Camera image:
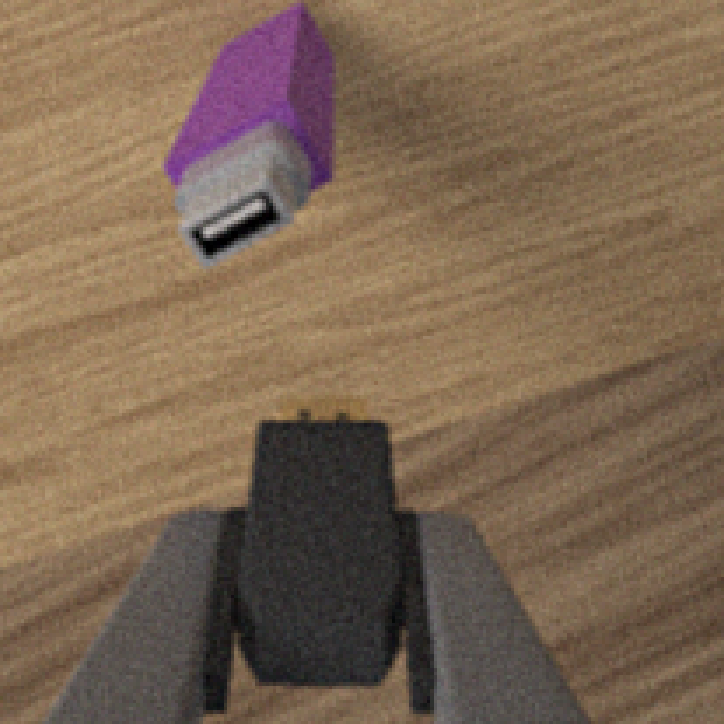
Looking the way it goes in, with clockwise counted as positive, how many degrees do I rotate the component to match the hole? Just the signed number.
-30
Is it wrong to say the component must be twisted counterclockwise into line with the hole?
No
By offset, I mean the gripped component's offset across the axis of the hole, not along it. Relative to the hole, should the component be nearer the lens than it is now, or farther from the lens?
Nearer
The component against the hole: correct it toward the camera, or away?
toward the camera
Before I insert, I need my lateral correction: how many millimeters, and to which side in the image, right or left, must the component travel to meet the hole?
15 mm, left
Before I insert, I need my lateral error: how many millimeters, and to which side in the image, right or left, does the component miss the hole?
15 mm, right
